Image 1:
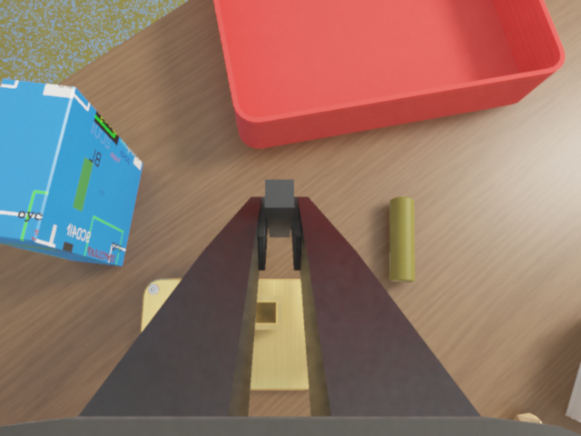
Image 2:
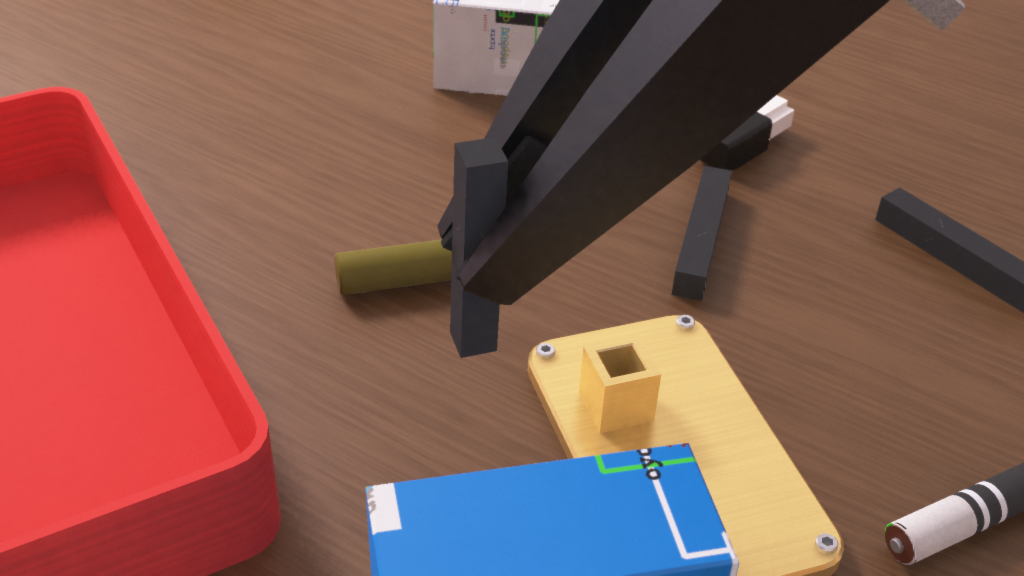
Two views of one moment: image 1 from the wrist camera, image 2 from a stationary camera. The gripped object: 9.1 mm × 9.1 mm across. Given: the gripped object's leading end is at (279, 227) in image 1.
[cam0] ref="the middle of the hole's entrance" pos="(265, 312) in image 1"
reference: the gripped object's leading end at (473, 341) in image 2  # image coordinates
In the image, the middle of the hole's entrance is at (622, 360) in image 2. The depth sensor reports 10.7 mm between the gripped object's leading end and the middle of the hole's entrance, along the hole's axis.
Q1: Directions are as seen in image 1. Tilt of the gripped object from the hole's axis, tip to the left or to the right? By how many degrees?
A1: 1° right

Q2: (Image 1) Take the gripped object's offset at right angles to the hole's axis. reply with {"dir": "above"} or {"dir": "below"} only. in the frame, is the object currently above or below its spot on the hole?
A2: {"dir": "above"}

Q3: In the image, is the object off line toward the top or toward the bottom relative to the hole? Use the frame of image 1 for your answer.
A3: Toward the top

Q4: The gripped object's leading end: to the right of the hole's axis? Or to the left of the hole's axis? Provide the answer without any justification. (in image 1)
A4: Right

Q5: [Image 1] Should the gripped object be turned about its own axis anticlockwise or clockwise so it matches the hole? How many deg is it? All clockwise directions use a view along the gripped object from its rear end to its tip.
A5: 0°
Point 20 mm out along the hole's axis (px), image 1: (265, 313)
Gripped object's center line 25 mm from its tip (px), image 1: (279, 215)
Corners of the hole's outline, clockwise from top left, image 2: (597, 351), (632, 344), (646, 369), (611, 376)
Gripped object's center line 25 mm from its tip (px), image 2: (476, 263)
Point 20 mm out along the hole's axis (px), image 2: (629, 300)
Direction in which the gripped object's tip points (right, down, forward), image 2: [-0.05, 0.75, 0.66]
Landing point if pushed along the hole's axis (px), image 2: (472, 373)
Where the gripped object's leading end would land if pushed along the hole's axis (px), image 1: (279, 231)
